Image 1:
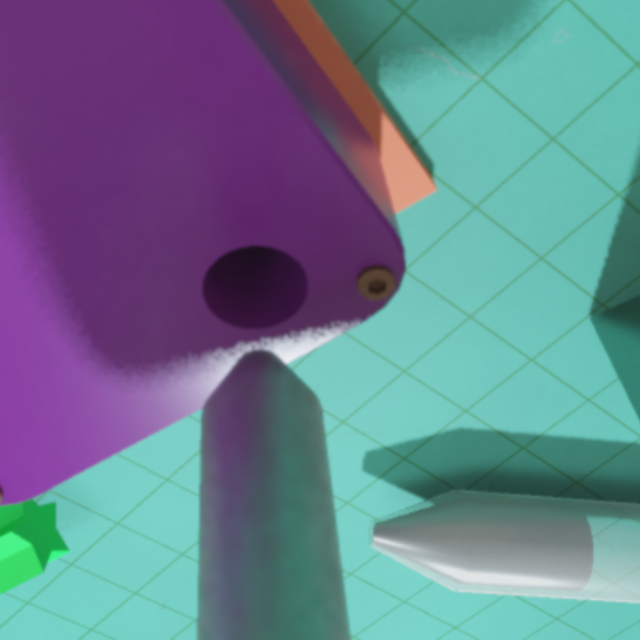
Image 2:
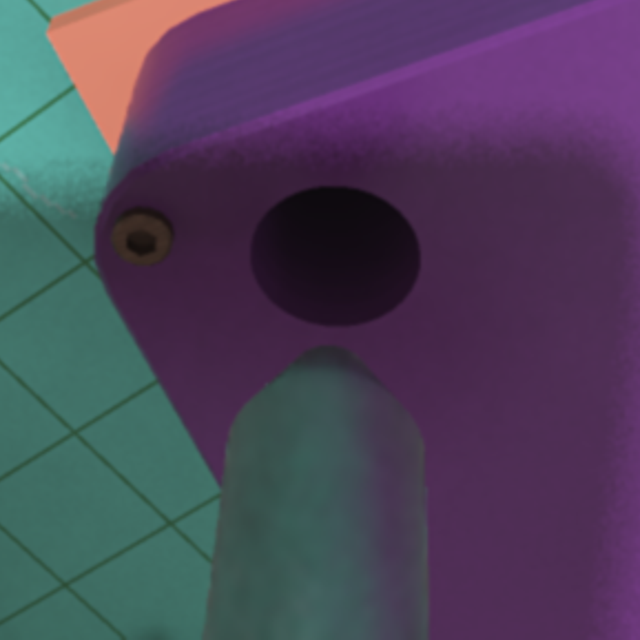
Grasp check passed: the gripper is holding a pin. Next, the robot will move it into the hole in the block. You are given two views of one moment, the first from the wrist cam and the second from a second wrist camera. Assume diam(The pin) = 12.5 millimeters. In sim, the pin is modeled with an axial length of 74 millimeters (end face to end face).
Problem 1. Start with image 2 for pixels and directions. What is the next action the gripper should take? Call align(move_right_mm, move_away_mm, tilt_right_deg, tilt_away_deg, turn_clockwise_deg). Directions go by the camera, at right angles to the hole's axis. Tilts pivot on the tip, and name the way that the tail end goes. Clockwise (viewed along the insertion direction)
align(0.0, 0.0, 0, 0, 0)
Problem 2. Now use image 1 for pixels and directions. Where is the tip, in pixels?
(259, 366)
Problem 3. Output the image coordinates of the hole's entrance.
(255, 288)
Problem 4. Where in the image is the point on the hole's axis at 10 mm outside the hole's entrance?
(258, 344)
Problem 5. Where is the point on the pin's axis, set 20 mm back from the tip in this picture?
(267, 518)
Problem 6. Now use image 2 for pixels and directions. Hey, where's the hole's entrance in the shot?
(335, 257)
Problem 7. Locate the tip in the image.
(329, 375)
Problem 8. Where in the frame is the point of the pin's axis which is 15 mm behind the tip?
(321, 541)
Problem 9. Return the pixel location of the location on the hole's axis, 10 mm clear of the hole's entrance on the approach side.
(330, 342)
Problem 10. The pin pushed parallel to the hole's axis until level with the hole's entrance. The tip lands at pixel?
(335, 257)
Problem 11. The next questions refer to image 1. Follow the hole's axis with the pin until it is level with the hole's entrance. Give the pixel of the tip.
(255, 288)
